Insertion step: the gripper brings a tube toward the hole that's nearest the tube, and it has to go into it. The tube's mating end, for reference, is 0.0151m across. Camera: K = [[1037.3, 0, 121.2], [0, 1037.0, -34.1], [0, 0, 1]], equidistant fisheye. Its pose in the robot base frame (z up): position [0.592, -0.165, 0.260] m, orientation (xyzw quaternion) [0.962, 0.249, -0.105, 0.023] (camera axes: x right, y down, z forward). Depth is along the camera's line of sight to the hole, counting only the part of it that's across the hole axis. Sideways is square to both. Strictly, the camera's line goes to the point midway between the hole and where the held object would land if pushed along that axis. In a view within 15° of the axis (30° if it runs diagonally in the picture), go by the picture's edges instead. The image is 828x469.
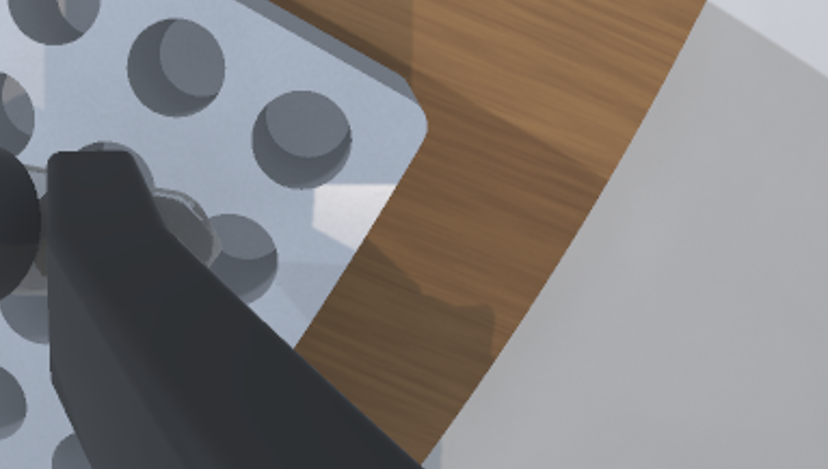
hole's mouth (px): (229, 261)
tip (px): (210, 246)
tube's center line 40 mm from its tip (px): (53, 232)
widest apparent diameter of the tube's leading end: 25 px
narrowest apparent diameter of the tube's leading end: 22 px
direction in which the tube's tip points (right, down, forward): [0.54, 0.26, 0.80]
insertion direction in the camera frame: [0.21, 0.01, 0.98]
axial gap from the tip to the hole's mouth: 7.4 mm
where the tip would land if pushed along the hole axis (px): (216, 234)
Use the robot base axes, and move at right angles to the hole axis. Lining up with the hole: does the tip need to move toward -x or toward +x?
+x
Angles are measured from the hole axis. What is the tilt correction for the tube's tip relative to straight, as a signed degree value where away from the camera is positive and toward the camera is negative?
-6°
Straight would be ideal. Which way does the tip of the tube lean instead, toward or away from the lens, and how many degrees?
Away from the lens, 6°
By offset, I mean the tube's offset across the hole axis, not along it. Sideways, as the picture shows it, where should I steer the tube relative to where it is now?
Further right
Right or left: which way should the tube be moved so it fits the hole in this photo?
right
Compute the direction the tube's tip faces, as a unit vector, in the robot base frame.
[0.44, -0.05, -0.90]
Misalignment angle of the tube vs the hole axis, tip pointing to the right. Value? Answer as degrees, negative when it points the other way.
26
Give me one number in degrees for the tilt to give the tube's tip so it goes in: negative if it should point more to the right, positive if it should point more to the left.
+26°
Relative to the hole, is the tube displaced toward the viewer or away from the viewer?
Toward the viewer
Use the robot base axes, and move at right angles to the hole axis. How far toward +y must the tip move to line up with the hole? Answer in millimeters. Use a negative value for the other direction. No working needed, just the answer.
-2.8
